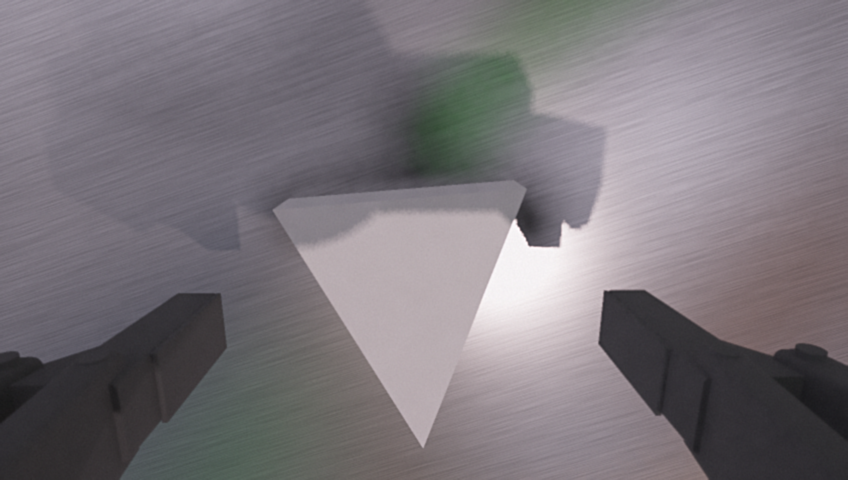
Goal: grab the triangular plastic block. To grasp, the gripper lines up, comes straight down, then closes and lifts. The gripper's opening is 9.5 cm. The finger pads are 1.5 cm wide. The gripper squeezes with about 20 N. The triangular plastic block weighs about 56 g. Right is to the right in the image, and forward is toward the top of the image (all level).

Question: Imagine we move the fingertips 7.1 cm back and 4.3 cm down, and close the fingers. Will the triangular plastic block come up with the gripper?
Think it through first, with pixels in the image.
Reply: Open fingertips: (288, 447) and (540, 443)
Their height above the table: 0.4 cm
Way in: clear.
Between the pads: nothing. They close 0.3 cm to the side of it.
Answer: No

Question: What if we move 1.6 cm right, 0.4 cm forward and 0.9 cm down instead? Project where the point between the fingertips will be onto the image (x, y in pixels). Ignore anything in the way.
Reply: (474, 292)

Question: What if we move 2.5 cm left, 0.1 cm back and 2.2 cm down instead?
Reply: (328, 293)

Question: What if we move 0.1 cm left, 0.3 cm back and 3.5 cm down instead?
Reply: (411, 282)

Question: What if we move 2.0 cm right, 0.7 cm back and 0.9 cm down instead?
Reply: (488, 329)
